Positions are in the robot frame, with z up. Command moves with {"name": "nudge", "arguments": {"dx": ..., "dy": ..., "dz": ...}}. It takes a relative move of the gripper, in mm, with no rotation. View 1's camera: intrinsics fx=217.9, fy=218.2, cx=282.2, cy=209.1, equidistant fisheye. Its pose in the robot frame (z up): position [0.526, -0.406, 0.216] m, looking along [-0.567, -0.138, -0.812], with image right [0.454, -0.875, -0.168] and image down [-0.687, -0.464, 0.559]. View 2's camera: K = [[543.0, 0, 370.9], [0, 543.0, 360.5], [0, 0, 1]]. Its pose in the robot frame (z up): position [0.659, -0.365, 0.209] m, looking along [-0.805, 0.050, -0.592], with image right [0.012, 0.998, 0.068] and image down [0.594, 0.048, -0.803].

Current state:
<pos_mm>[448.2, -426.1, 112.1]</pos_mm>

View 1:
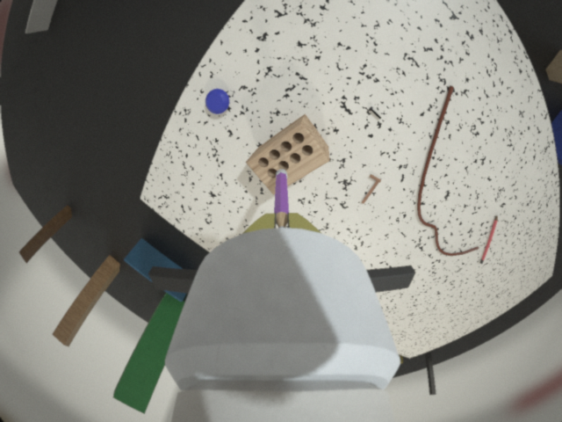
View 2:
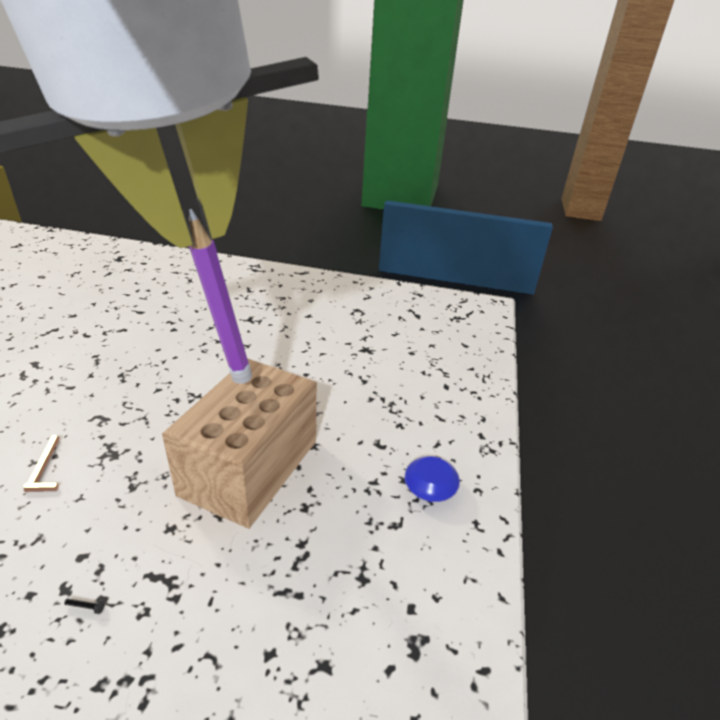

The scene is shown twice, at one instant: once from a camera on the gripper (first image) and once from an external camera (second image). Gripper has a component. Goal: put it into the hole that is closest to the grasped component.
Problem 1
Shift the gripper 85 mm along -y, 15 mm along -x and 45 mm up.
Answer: {"name": "nudge", "arguments": {"dx": -15.0, "dy": -85.0, "dz": 45.0}}

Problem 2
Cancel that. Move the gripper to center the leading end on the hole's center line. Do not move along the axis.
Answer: {"name": "nudge", "arguments": {"dx": 3.8, "dy": 1.9, "dz": 0.0}}
